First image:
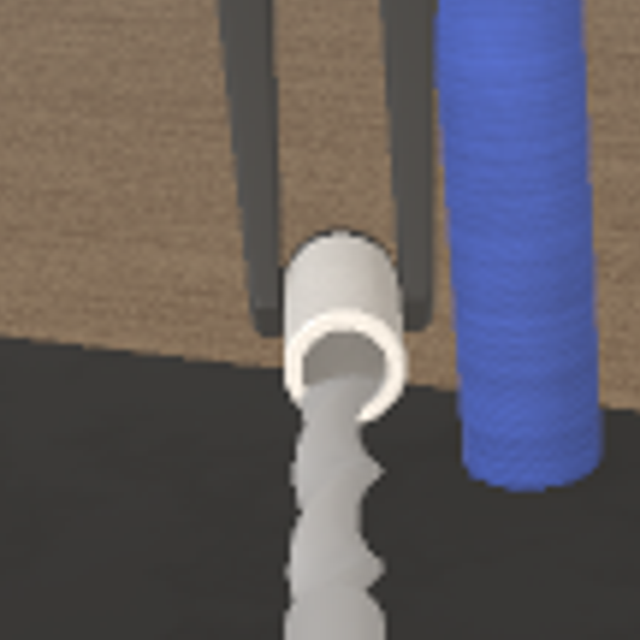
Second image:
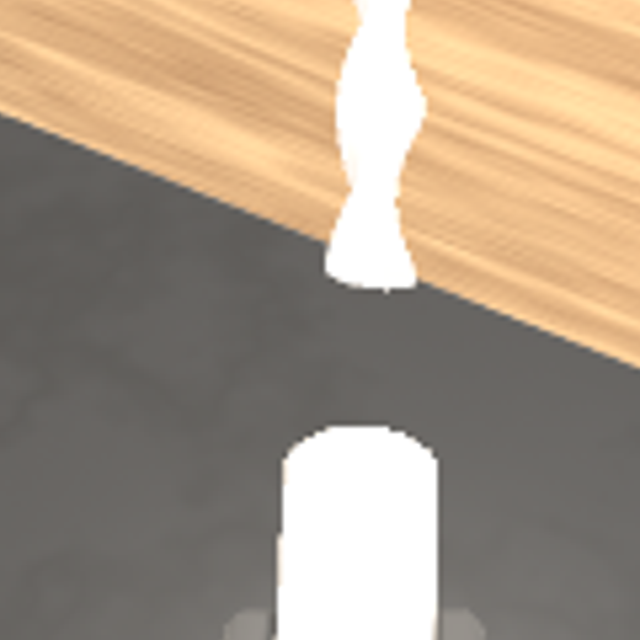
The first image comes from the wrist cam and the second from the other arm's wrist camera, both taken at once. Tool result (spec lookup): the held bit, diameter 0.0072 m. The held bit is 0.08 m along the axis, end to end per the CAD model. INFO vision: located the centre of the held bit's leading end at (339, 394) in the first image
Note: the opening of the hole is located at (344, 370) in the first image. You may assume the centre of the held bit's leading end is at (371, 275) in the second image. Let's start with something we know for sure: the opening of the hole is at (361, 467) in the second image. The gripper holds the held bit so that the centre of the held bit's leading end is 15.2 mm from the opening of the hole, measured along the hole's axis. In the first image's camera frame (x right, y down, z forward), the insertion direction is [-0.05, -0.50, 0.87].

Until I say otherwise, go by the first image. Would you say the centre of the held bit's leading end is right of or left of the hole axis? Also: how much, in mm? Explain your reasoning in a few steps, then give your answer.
Leading end at (339, 394), hole at (344, 370)
Gap along the axis ≈ 15.2 mm
Pushed straight in, it lands at (337, 329)
Its miss has a component of 6.0 px left
Scale that way ≈ 10.81 px/mm
Offset = 6.0 / 10.81 = 0.6 mm
=> left, 0.6 mm
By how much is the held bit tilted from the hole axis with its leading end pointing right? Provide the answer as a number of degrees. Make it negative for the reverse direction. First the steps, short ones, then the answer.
Leading end at (339, 394)
30 mm back along its center line: (336, 541)
If it were straight, that would be at (345, 544)
The difference has a component of 8.8 px left
At about 12.93 px/mm, that's 8.8 / 12.93 = 0.7 mm
Its tail end leans asin(0.7 / 30) = 1° that way, so its leading end points right
=> 1
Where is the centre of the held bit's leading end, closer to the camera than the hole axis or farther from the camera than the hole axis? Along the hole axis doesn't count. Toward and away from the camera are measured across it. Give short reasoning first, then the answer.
The first image: leading end at (339, 394), hole at (344, 370)
The second image: leading end at (371, 275), hole at (361, 467)
Let g be the gap along the axis, d the offset away from the first image's camera, and s the offset to the right in the first image
s ≈ -0.6 mm
In the first image it looks 2.1 mm out along the axis: 0.38 g + 0.93 d = 2.1
In the second image it looks 14.9 mm out along the axis: 0.83 g - 0.56 d - 0.04 s = 14.9
Solving: g = 15.2 mm, d = -4.0 mm
=> closer
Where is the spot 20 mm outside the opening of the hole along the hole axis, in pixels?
(348, 458)
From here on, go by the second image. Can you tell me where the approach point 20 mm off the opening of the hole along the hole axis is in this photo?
(367, 259)
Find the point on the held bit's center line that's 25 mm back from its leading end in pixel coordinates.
(385, 36)
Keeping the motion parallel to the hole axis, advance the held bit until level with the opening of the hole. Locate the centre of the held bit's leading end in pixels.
(365, 437)
